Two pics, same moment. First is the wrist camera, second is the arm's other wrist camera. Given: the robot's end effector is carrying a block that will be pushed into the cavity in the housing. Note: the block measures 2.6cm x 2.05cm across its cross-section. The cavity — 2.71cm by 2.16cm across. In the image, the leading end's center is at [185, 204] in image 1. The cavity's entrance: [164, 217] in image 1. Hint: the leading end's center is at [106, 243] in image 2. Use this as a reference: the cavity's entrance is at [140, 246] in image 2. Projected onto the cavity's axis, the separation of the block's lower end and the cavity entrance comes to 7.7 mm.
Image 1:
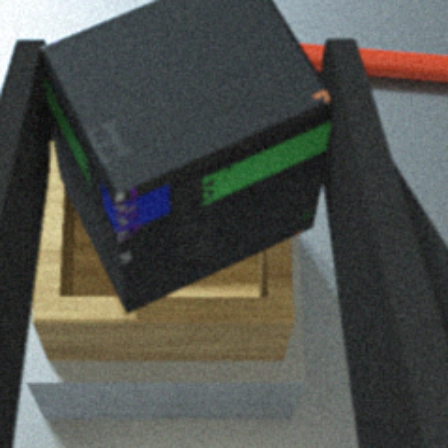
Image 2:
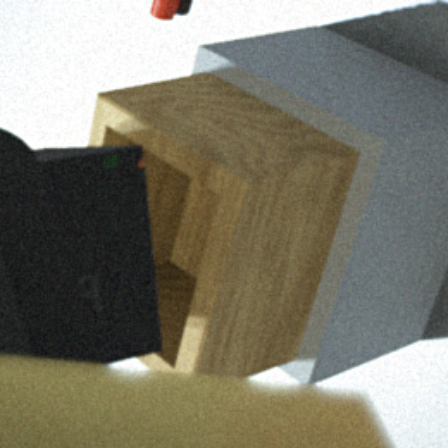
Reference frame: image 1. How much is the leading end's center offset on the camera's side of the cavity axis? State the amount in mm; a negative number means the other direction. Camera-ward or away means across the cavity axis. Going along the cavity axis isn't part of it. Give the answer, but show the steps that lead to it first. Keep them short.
Image 1: leading end at [185, 204], cavity at [164, 217]
Image 2: leading end at [106, 243], cavity at [140, 246]
Let g be the gap along the axis, d the offset away from image 1's camera, and s the offset to the right in image 1
s ≈ 2.8 mm
In image 1 it looks 1.5 mm out along the axis: 0.32 g + 0.95 d - 0.02 s = 1.5
In image 2 it looks 4.1 mm out along the axis: 0.75 g + 0.52 d - 0.41 s = 4.1
Solving: g = 7.6 mm, d = -0.9 mm
=> 0.9
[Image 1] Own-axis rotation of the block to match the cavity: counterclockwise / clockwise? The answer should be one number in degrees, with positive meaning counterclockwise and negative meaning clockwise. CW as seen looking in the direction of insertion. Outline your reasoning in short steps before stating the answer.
Across its leading end, its midline runs from [97, 244] to [270, 166]
Matched to the cavity, that would run from [89, 204] to [281, 204]
So it's rolled about 26° counterclockwise
=> -26
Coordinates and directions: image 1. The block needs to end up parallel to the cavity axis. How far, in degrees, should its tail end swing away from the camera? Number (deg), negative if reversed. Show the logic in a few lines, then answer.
If it were straight, the block would be seen about 19° from end-on
It's seen about 24° from end-on
Its tail end leans 24 - 19 = 5° away from the camera, so its leading end points towards the camera
=> -5
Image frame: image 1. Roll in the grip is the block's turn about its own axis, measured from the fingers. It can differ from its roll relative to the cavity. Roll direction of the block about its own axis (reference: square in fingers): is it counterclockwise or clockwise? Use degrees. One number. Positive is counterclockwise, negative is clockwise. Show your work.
Across its leading end, its midline runs from [97, 244] to [270, 166]
Square in the fingers, that would run from [89, 204] to [281, 204]
So it's rolled about 26° counterclockwise
=> 26
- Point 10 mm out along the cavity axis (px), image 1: [162, 191]
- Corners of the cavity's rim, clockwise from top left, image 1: [65, 142], [263, 142], [267, 296], [59, 296]
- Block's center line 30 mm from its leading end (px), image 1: [185, 91]
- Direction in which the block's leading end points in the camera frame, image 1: [0.00, 0.51, 0.86]
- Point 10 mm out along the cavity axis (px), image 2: [84, 261]
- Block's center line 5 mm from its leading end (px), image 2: [75, 249]
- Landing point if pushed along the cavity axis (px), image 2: [148, 231]
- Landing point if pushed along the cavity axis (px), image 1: [185, 224]
